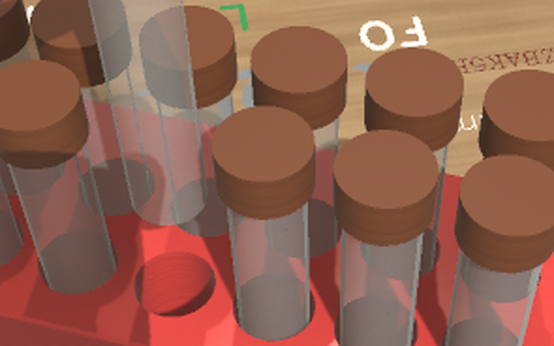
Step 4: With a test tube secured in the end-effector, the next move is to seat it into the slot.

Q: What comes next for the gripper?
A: Move the test tube 2.1 mm left and 3.4 mm to the near side. Then guide it straight in.
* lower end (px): [170, 199]
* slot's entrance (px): [174, 283]
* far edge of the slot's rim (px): [169, 251]
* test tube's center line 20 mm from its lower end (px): [158, 128]
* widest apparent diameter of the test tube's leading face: 69 px
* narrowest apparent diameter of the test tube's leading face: 51 px
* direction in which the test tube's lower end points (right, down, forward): [-0.01, 0.60, 0.80]
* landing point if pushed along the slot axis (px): [182, 269]
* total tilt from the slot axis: 0 degrees
